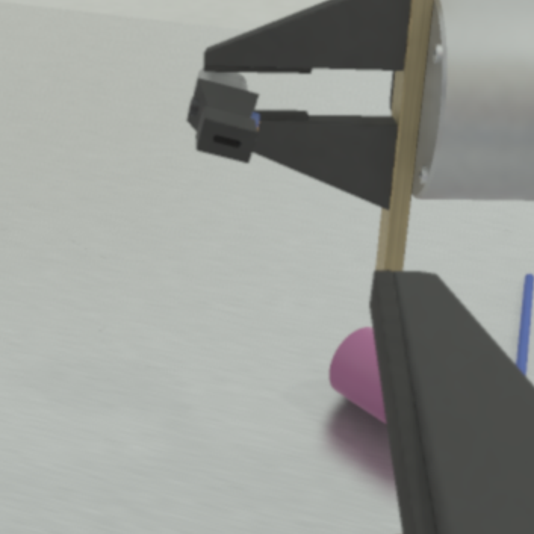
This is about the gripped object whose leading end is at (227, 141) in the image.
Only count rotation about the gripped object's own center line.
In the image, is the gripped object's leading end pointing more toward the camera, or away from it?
Toward
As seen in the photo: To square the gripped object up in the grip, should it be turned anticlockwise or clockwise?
Anticlockwise
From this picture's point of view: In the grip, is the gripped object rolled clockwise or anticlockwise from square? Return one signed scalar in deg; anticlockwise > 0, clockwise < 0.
-14
